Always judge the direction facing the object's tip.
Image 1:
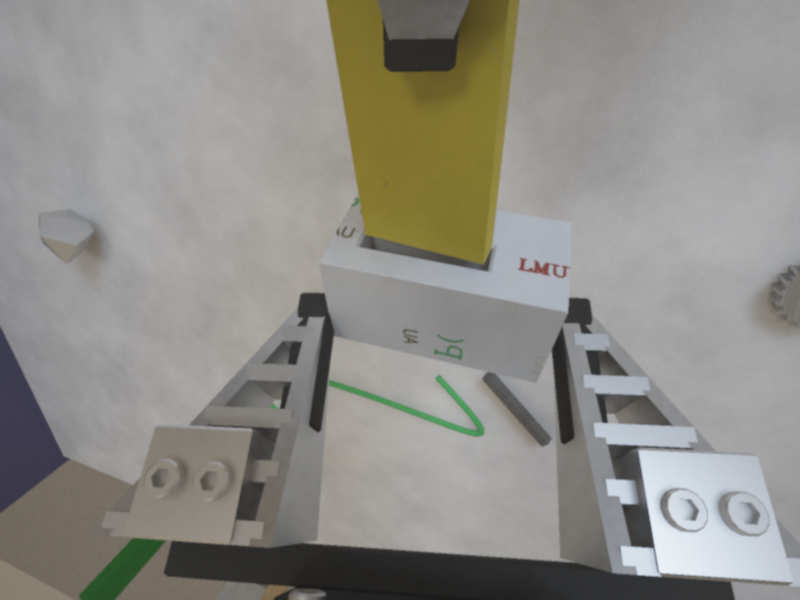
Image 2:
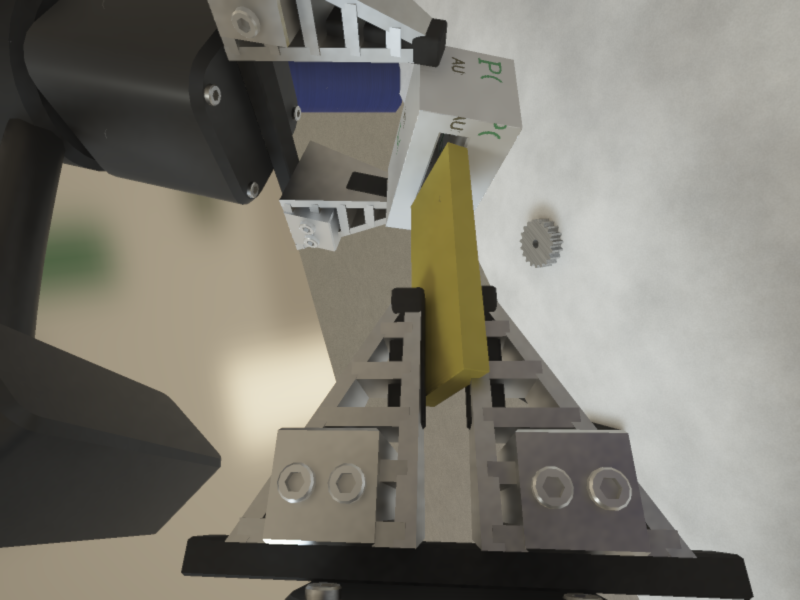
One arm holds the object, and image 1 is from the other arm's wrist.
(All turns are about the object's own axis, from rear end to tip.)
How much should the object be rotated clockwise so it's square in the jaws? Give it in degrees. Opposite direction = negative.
26
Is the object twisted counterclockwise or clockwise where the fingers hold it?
Counterclockwise
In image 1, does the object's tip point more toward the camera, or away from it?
Away
